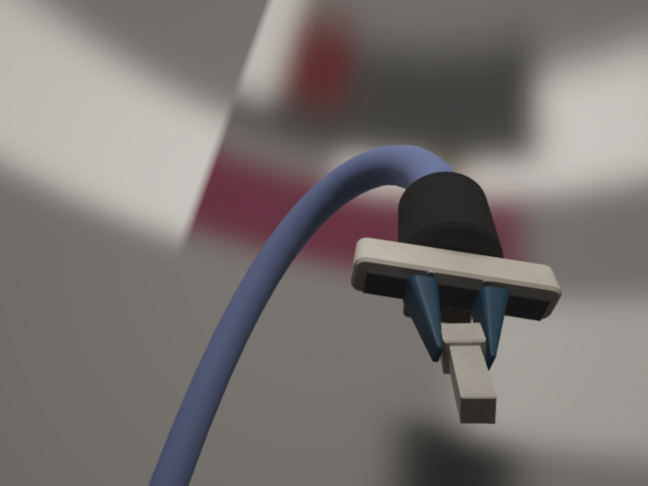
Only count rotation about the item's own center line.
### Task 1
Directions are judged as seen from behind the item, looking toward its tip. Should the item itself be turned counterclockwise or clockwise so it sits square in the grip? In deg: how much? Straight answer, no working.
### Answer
counterclockwise, 13.0°
